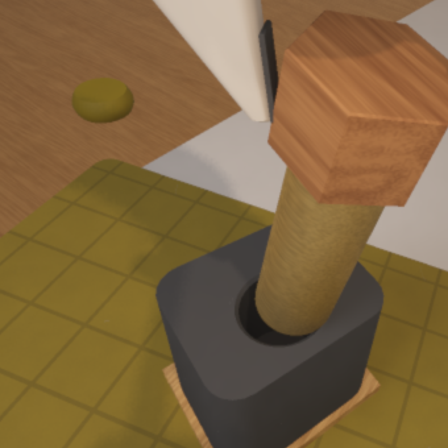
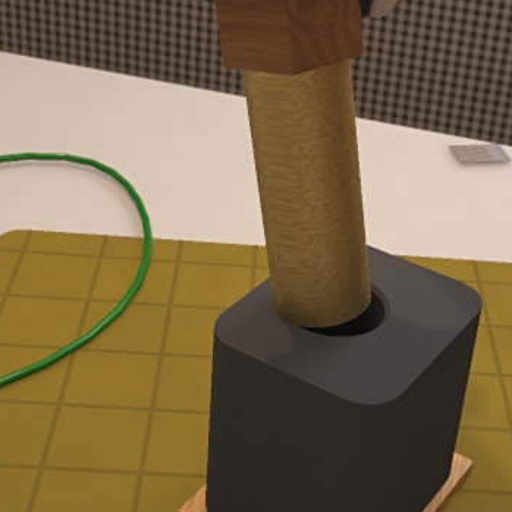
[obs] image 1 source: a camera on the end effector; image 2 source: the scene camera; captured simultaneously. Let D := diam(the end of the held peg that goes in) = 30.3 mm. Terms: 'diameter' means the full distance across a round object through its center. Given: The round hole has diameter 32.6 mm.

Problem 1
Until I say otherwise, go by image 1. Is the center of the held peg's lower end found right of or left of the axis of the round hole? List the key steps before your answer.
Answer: Tip at (295, 298), round hole at (281, 305)
Gap along the axis ≈ 3.0 mm
Pushed straight in, it lands at (294, 302)
Its miss has a component of 13.0 px right
Scale that way ≈ 2.6 px/mm
Offset = 13.0 / 2.6 = 5.0 mm
Final answer: right
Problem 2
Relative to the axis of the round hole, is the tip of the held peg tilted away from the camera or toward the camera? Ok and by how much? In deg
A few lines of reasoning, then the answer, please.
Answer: Tip at (295, 298)
50 mm back along its center line: (323, 222)
If it were straight, that would be at (299, 206)
The difference has a component of 12.8 px toward the camera
At about 2.27 px/mm, that's 12.8 / 2.27 = 5.6 mm
Its upper end leans asin(5.6 / 50) = 6° that way, so its tip points away from the camera
Final answer: 6° away
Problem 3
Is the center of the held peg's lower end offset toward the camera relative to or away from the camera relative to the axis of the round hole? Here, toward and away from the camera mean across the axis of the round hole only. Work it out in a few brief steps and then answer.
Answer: Image 1: tip at (295, 298), round hole at (281, 305)
Image 2: tip at (322, 300), round hole at (334, 303)
Let g be the gap along the axis, d the offset away from image 1's camera, and s the offset to the right in image 1
s ≈ 5.0 mm
In image 1 it looks 2.5 mm out along the axis: 0.55 g + 0.83 d - 0.02 s = 2.5
In image 2 it looks 0.5 mm out along the axis: 0.83 g - 0.5 d - 0.27 s = 0.5
Solving: g = 2.9 mm, d = 1.2 mm
Final answer: away
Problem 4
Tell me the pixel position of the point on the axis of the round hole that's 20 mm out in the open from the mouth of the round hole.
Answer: (282, 273)
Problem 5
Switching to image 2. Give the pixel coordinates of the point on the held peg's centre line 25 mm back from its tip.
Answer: (314, 229)
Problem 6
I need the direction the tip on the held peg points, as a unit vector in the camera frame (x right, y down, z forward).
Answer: [0.09, 0.87, 0.48]
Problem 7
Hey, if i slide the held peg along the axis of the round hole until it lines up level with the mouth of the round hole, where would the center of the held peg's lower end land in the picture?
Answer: (321, 308)
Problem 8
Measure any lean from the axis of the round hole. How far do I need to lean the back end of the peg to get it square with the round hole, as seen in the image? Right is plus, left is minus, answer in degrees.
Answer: 11°
